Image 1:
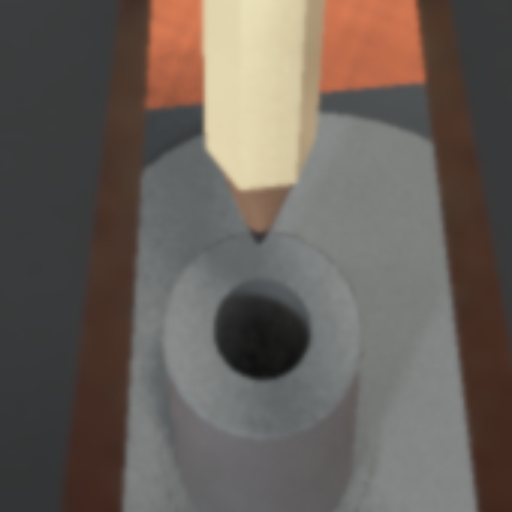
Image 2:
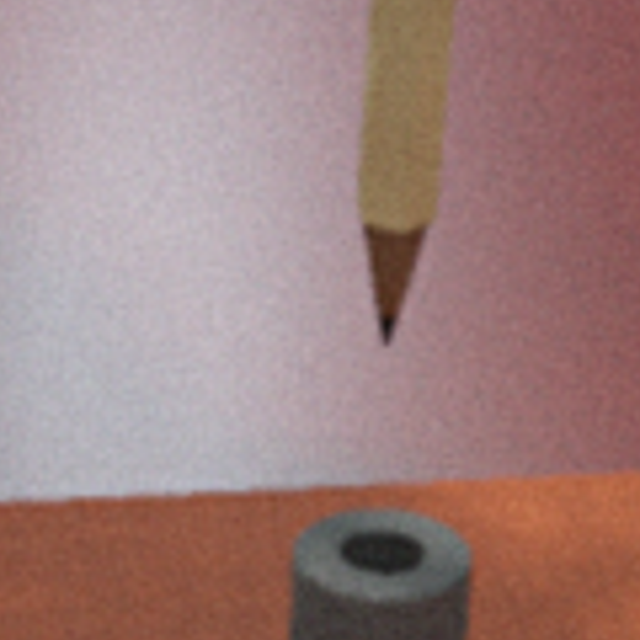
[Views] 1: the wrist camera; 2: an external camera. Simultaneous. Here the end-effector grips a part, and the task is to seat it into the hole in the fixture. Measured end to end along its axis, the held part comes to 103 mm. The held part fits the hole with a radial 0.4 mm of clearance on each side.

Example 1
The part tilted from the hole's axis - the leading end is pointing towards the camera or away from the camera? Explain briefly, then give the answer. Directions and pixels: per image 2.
Leading end at (385, 343)
30 mm back along its center line: (403, 116)
If it were straight, that would be at (399, 108)
The difference has a component of 6.7 px towards the camera
At about 3.57 px/mm, that's 6.7 / 3.57 = 1.9 mm
Its back end leans asin(1.9 / 30) = 4° that way, so its leading end points away from the camera
So: Away
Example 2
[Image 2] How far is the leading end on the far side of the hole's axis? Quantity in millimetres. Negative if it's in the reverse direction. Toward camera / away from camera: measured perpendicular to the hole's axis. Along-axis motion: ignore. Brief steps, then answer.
Image 2: leading end at (385, 343), hole at (383, 552)
Image 1: leading end at (259, 239), hole at (262, 328)
Let g be the gap along the axis, d the offset away from image 2's camera, and s the offset to the right in image 2
s ≈ -1.1 mm
In image 2 it looks 24.4 mm out along the axis: 0.86 g + 0.51 d = 24.4
In image 1 it looks 7.7 mm out along the axis: 0.35 g - 0.75 d + 0.56 s = 7.7
Solving: g = 27.4 mm, d = 1.7 mm
So: 1.7
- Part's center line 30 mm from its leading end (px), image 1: (263, 64)
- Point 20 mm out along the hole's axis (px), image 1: (260, 250)
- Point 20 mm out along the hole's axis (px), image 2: (391, 406)
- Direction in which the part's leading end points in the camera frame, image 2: [-0.06, 0.85, 0.53]
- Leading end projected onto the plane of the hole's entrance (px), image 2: (374, 544)
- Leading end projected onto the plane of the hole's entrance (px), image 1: (262, 348)
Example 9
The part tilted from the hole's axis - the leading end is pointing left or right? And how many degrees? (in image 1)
Left, 1°
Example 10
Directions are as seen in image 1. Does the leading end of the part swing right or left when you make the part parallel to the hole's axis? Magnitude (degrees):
Right, 1°
